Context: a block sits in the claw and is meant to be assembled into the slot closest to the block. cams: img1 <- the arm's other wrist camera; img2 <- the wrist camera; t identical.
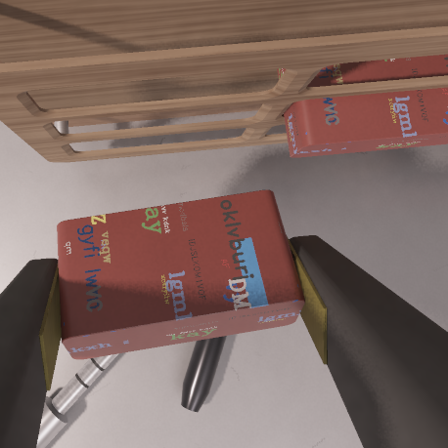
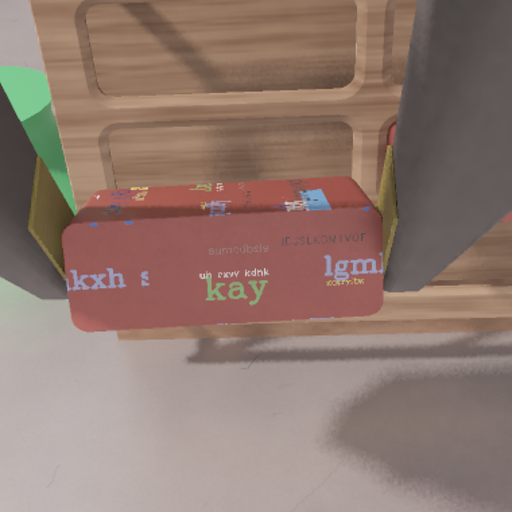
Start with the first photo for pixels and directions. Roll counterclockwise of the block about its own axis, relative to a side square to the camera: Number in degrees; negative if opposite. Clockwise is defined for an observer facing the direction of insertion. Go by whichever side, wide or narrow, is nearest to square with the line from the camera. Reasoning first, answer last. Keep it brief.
Across its leading end, its midline runs from (61, 238) to (270, 205)
Square to the camera, that would run from (62, 239) to (270, 204)
So it's rolled about 2° clockwise
So: -2
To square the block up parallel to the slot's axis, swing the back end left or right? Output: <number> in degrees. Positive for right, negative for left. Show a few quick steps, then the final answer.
Leading end at (167, 221)
20 mm back along its center line: (179, 296)
If it were straight, that would be at (174, 301)
The difference has a component of 5.3 px right
At about 4.02 px/mm, that's 5.3 / 4.02 = 1.3 mm
Its back end leans asin(1.3 / 20) = 4° that way, so its leading end points left
So: -4
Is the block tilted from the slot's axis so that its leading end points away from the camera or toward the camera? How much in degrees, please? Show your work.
If it were straight, the block would be seen about 87° from end-on
It's seen about 65° from end-on
Its back end leans 87 - 65 = 22° toward the camera, so its leading end points away from the camera
So: 22° away
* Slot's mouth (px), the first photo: (158, 123)
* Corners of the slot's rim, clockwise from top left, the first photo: (48, 123), (267, 104), (254, 123), (61, 140)
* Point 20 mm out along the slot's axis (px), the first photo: (165, 195)
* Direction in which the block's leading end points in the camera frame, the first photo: [-0.15, -0.79, 0.59]
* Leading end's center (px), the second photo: (226, 230)
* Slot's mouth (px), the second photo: (231, 167)
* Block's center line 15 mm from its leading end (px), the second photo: (225, 250)
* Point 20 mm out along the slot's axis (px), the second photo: (228, 216)
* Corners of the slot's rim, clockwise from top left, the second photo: (104, 131), (354, 122), (351, 201), (118, 208)
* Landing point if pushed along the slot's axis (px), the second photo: (231, 162)
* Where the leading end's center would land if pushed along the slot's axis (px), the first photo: (158, 122)
